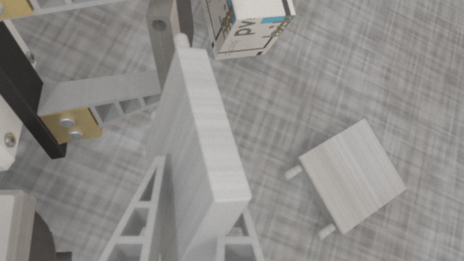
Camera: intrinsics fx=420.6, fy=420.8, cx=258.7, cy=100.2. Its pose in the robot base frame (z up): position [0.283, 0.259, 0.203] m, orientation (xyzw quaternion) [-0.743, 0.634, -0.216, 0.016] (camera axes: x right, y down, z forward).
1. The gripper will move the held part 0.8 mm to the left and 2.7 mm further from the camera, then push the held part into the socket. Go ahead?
No. That move goes the wrong way. Tilt the held part's tail end 15 degrees to the left and 5 degrees further from the camera, pivoting on its leading end. Roll it 20 degrees anticlockwise, as seen from its tail end. Move the held part 0.8 mm to the left and 2.7 mm nearer to the camera. Then slide it straight in.
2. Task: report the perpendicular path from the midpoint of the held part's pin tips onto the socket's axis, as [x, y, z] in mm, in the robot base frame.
[1.0, 0.9, 2.5]
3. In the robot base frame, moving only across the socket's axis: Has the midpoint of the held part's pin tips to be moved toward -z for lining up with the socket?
No
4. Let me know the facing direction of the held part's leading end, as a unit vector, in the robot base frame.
[0.86, 0.26, -0.44]
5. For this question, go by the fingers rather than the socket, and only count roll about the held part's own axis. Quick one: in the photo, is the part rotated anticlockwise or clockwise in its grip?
It's rotated clockwise in its grip.
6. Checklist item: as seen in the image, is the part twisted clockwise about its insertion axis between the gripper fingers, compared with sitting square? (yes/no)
Yes
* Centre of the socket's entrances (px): (166, 66)
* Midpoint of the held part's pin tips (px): (167, 78)
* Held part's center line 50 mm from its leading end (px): (197, 221)
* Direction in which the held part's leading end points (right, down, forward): [-0.28, -0.73, 0.63]
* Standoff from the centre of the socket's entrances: 2.3 mm
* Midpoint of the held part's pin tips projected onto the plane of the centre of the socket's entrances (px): (168, 73)
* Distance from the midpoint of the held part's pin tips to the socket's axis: 2.8 mm
